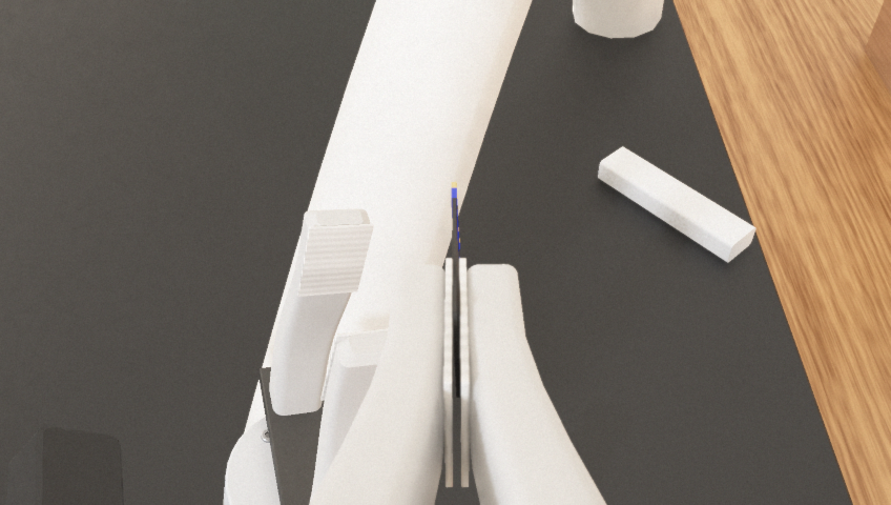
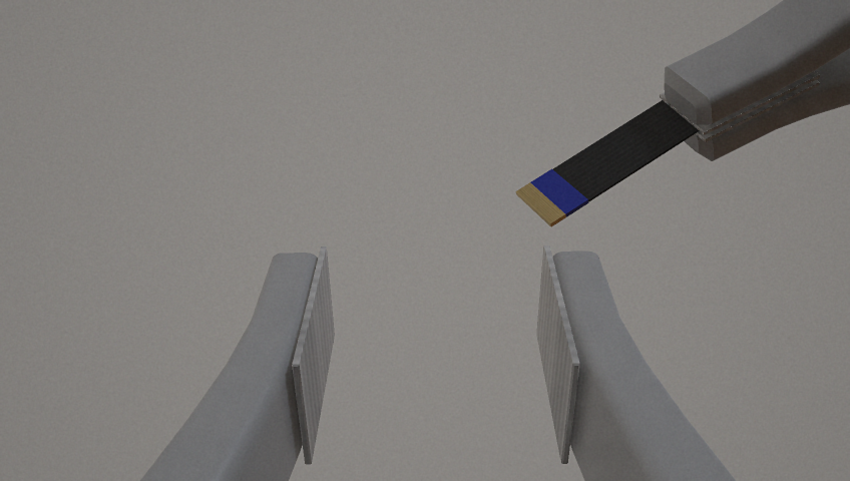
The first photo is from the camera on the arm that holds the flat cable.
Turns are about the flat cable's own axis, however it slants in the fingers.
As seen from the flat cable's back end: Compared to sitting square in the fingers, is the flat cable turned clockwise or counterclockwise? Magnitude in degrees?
Counterclockwise, 2.3 degrees
